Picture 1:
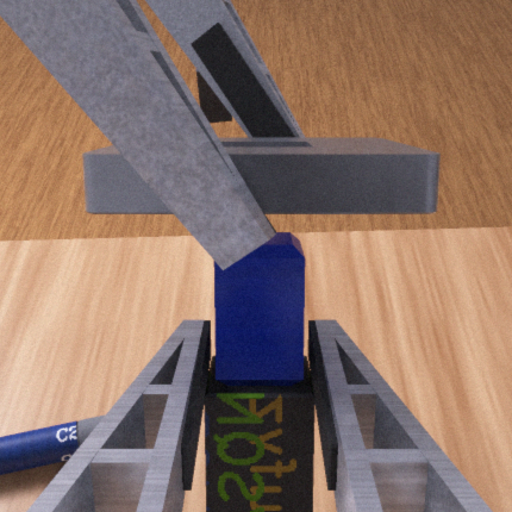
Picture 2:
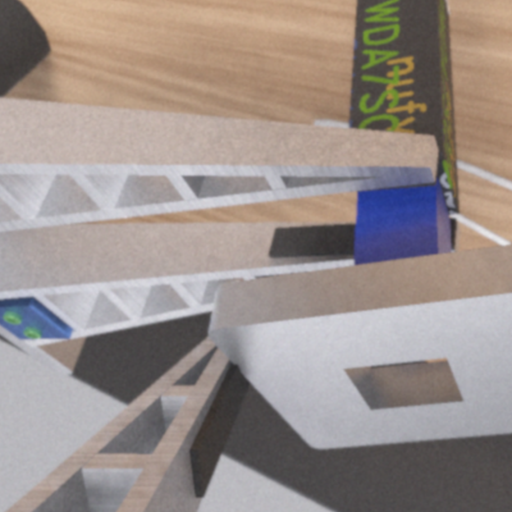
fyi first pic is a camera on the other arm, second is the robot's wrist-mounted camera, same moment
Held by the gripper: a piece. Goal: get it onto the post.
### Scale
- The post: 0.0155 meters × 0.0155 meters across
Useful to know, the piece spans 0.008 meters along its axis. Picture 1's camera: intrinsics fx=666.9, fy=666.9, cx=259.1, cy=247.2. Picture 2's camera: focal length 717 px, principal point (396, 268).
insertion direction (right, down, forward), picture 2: [0.01, -0.82, 0.57]
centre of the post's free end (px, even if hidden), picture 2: (405, 301)
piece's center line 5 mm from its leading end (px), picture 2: (406, 367)
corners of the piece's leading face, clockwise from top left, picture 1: (81, 214), (142, 177), (378, 177), (441, 214)
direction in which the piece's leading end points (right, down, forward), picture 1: [0.00, 0.98, 0.21]
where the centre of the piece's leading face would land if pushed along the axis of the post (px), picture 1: (261, 237)
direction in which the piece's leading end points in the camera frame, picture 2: [0.00, -0.82, 0.57]
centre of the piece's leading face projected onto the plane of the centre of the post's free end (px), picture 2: (405, 302)
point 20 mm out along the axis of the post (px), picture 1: (259, 125)
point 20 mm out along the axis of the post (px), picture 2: (405, 402)
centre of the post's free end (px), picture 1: (259, 237)
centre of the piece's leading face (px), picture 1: (261, 192)
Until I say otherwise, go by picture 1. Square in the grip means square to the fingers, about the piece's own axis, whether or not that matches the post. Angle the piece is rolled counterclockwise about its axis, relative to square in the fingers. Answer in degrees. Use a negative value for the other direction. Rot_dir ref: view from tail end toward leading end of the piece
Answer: 13
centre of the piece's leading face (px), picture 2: (405, 342)
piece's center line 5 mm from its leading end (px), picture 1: (261, 164)
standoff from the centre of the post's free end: 8.3 mm
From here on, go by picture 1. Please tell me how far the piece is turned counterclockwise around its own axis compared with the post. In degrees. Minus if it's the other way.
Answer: 0
